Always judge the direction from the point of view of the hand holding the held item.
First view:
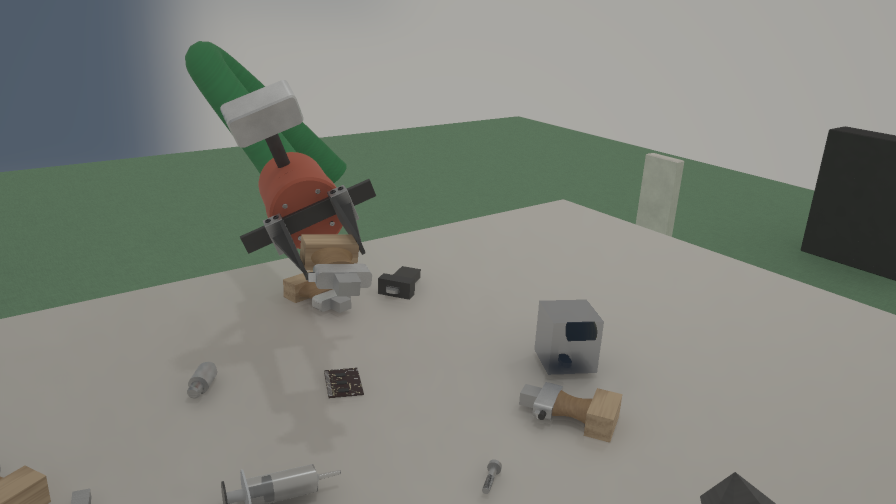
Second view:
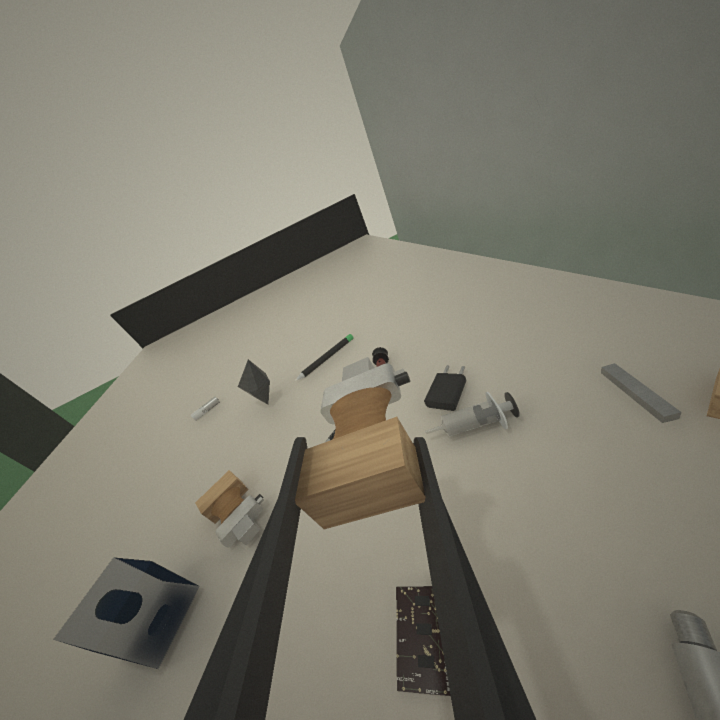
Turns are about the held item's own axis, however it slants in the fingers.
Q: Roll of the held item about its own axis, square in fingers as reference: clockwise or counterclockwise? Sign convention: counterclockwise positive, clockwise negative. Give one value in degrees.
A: 27
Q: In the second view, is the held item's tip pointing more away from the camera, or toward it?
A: Away
